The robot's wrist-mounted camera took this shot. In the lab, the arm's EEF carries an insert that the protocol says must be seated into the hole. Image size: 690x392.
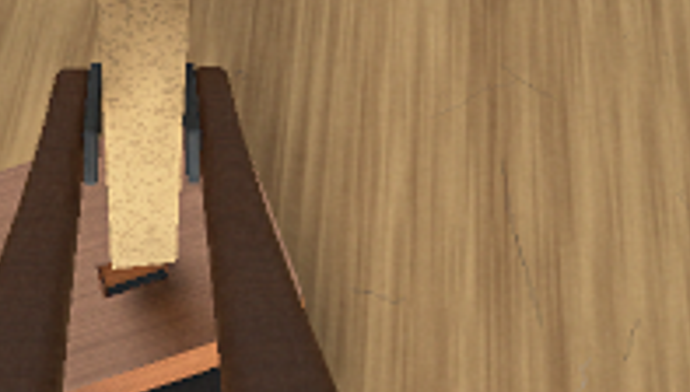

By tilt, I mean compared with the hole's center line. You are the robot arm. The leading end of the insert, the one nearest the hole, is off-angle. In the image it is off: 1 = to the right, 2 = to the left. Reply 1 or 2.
2
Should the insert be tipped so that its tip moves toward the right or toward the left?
Its tip should move toward the right.
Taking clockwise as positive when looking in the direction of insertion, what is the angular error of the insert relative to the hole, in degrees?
7°
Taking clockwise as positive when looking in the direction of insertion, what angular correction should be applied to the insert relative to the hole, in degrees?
-7°
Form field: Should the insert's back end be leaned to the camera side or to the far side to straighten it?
The back end should be leaned 14° to the far side.
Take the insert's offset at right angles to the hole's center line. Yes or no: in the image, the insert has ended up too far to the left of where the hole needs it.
No
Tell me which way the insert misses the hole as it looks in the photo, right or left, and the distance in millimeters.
Right, 3.1 millimeters
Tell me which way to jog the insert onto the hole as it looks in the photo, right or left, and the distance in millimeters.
Left, 3.1 millimeters
